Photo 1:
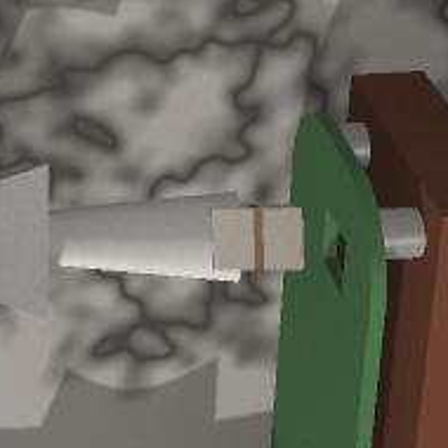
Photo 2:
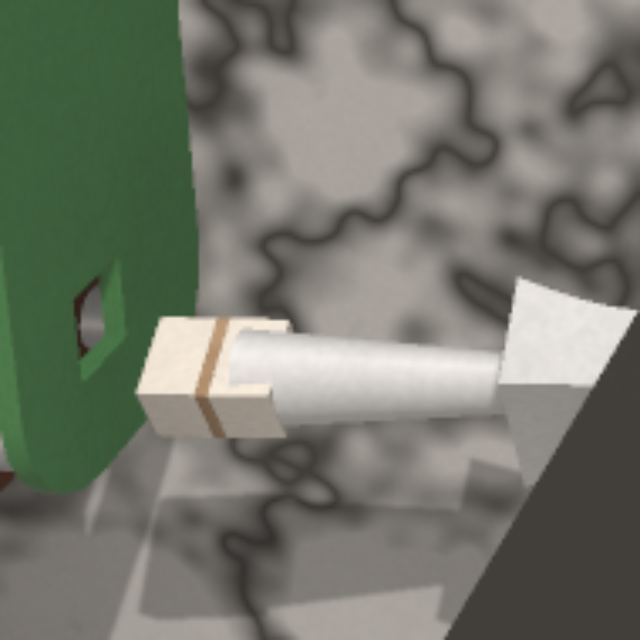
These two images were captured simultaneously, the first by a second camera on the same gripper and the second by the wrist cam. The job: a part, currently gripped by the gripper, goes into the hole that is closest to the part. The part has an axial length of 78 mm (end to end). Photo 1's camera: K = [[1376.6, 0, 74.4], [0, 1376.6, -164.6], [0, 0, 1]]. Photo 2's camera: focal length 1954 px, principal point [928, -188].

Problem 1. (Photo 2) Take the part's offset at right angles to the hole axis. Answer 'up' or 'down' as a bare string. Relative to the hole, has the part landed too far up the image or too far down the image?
down
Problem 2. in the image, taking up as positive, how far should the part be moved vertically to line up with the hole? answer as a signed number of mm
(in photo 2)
+3.9 mm
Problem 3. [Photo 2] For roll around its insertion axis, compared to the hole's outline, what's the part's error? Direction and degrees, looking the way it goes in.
Counterclockwise 30°
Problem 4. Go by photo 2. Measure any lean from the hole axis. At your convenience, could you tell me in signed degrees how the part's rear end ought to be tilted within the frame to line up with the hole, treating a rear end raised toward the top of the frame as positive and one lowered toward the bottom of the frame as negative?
-2°
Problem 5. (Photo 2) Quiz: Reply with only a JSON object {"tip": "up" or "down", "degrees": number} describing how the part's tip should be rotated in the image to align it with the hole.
{"tip": "up", "degrees": 2}
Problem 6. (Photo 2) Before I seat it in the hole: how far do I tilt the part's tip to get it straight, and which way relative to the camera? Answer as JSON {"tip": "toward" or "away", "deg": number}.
{"tip": "away", "deg": 4}
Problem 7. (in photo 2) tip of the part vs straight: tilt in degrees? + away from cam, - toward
-4°
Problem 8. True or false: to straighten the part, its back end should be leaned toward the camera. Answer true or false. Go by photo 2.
true
